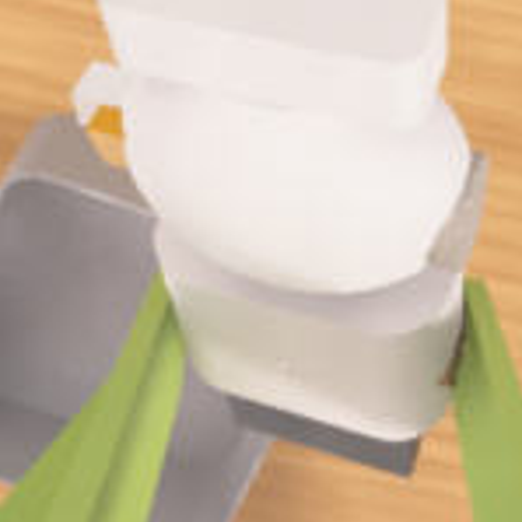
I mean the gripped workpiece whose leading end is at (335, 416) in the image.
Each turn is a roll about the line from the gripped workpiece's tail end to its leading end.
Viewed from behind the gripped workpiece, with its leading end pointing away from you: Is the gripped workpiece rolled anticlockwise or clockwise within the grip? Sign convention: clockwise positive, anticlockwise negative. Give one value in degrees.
18
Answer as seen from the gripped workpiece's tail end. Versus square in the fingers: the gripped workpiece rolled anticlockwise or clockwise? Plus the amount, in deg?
18 degrees clockwise
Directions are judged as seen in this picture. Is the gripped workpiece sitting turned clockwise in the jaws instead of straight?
yes
